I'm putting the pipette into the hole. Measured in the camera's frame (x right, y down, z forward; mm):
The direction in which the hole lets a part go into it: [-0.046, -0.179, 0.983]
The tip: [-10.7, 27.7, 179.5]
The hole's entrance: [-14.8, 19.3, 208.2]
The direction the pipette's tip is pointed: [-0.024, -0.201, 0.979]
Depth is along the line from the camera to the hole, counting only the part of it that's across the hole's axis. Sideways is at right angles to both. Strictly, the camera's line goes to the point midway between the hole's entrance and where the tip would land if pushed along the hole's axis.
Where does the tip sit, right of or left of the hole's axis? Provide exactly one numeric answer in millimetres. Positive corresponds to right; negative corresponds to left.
+3.0
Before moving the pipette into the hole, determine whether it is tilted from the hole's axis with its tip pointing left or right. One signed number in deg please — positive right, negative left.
+1
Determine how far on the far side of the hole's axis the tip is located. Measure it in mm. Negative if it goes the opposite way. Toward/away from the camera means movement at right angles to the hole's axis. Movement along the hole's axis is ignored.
+2.9
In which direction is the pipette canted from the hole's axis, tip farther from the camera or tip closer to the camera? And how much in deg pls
Closer, 1 deg
